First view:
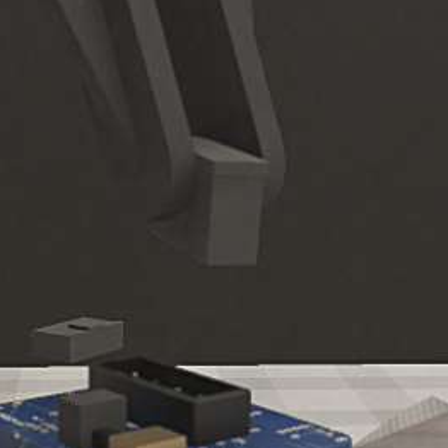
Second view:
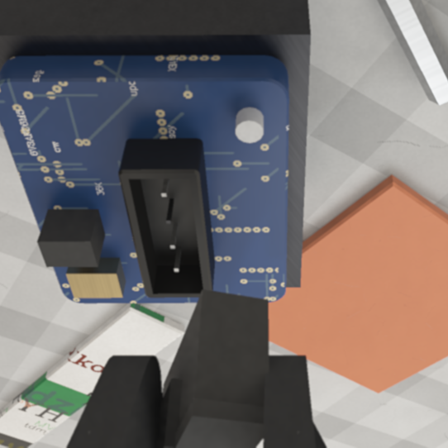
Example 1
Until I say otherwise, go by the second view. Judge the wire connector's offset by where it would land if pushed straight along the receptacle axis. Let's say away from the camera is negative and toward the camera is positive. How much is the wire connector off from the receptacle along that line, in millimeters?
+3 mm
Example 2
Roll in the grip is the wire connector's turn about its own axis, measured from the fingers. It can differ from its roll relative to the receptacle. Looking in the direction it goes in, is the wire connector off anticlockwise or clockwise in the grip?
clockwise
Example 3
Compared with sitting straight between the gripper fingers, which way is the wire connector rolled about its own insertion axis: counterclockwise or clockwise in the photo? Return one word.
clockwise
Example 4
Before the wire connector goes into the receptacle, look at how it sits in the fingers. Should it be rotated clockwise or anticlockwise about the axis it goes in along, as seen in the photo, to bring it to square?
It should be rotated anticlockwise.
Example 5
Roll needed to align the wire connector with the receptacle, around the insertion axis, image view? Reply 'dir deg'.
ccw 17.4
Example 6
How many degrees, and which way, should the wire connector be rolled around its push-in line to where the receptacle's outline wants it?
17.4° counterclockwise.
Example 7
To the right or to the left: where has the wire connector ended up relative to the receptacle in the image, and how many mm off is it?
To the right, 8 mm
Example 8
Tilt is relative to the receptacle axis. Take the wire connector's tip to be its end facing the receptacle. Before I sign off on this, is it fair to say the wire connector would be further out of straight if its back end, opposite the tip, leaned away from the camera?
Yes
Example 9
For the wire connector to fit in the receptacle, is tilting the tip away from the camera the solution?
Yes
